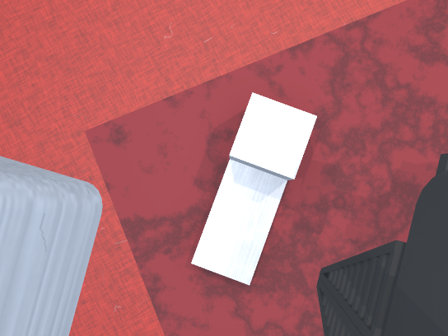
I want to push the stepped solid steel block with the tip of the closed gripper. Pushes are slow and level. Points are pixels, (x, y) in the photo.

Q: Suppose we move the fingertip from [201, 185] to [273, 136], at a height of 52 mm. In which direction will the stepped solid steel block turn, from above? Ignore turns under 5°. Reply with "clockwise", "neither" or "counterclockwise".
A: clockwise
